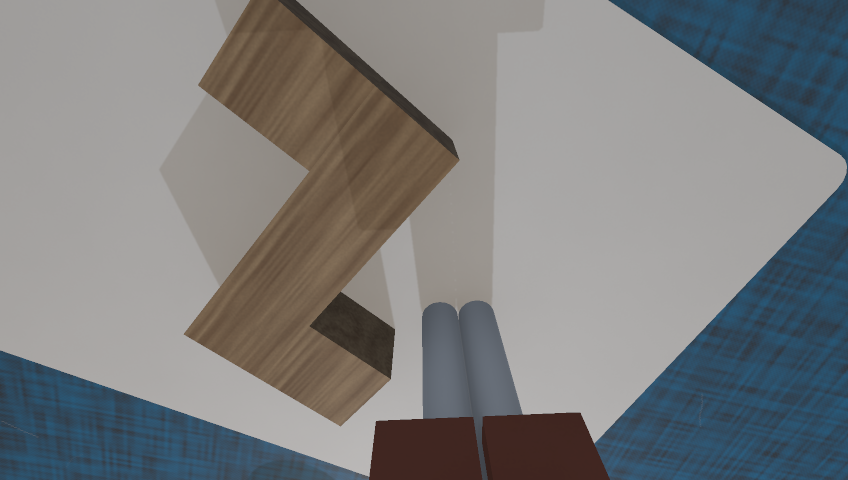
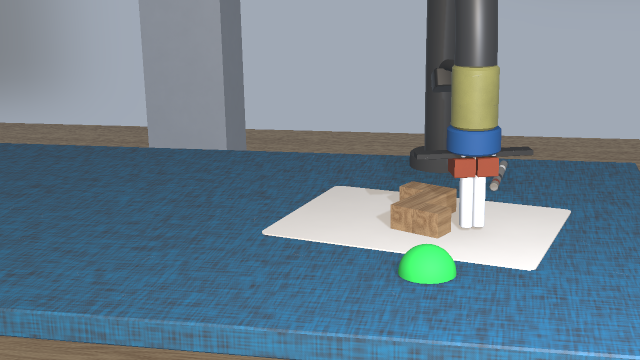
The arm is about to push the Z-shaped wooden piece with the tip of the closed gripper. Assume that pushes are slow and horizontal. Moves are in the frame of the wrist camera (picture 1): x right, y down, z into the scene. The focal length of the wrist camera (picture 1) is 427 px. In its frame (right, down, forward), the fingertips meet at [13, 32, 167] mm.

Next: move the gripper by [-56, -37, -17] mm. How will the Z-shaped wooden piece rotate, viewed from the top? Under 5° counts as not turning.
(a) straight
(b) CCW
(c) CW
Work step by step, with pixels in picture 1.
The push goes from [457, 321] to [303, 226].
In picture 1, it goes mostly left.
The center of mass is at [319, 235]. Projected to the push's height, it's at [325, 224].
The push's line passes below the center of mass.
Pushing left, below the center of mass, turns it clockwise.
Answer: c

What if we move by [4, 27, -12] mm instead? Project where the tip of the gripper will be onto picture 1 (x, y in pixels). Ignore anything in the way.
[471, 402]
